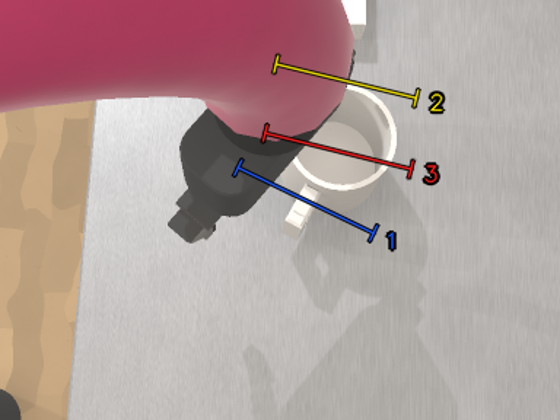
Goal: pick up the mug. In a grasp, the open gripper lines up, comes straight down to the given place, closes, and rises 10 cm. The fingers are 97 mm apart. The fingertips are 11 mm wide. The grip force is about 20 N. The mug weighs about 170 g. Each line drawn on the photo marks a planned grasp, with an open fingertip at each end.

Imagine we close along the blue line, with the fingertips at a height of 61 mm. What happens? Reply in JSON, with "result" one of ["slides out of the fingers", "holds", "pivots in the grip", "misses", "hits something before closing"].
{"result": "holds"}
